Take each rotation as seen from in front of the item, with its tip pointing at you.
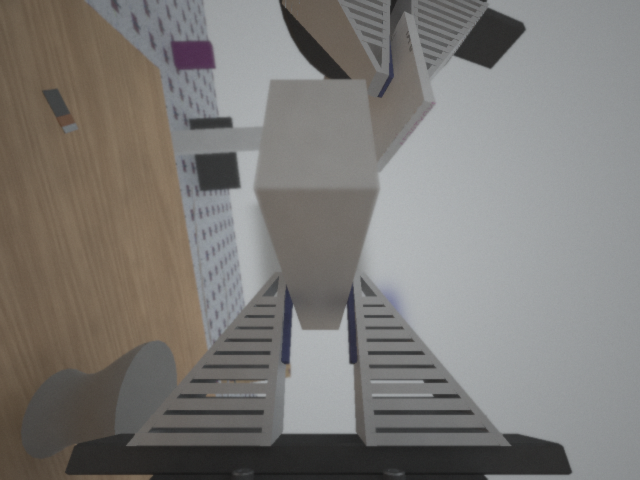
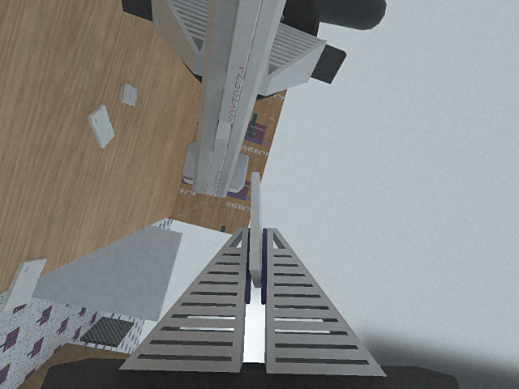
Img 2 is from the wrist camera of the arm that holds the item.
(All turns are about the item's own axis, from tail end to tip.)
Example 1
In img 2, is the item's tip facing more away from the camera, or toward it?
away

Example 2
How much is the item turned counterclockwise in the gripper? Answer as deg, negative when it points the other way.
-3.7
